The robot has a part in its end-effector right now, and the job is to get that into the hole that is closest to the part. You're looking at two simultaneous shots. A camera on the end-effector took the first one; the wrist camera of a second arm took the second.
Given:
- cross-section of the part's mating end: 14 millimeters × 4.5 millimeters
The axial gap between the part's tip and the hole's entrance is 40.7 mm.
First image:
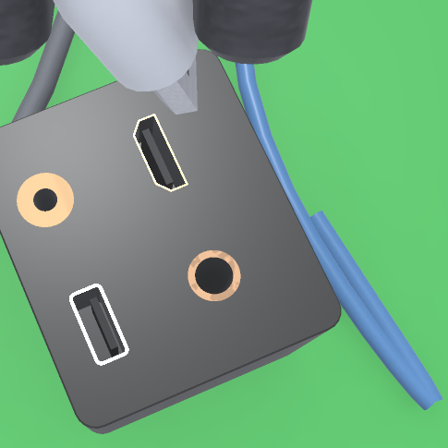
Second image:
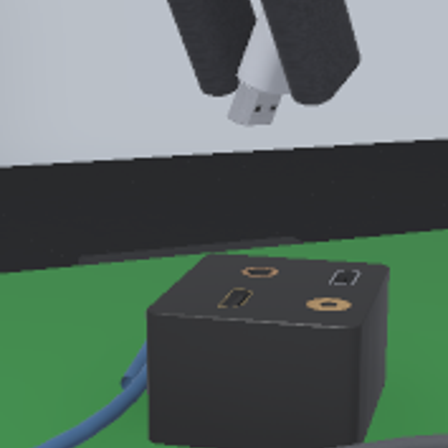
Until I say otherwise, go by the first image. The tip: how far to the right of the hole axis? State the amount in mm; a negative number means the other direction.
1.3
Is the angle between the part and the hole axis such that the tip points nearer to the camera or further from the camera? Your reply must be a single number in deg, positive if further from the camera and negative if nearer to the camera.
7
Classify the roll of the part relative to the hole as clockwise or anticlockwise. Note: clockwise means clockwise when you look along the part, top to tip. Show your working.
Across its tip, its midline runs from (160, 62) to (196, 55)
Matched to the hole, that would run from (162, 69) to (194, 48)
So it's rolled about 23° clockwise
Answer: Clockwise
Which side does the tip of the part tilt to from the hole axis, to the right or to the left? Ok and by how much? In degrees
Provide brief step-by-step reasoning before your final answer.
Tip at (178, 59)
10 mm back along its center line: (151, 16)
If it were straight, that would be at (185, 6)
The difference has a component of 32.9 px to the left
At about 9.33 px/mm, that's 32.9 / 9.33 = 3.5 mm
Its top leans asin(3.5 / 10) = 20° that way, so its tip points to the right
Answer: 20° right
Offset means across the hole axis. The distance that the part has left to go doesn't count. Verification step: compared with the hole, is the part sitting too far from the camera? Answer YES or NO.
NO
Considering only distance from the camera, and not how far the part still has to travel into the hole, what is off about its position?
It is too close to the camera
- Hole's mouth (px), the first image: (157, 154)
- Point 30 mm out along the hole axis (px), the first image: (167, 61)
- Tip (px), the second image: (251, 121)
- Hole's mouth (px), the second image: (236, 298)
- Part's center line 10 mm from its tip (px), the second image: (266, 81)
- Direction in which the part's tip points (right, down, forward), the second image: [-0.35, 0.85, 0.39]
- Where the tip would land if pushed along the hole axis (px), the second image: (250, 291)
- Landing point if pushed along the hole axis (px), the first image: (161, 187)
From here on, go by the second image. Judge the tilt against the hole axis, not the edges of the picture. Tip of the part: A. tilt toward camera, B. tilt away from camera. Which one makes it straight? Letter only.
A
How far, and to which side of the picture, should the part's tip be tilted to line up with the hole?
20° to the right
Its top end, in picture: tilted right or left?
right
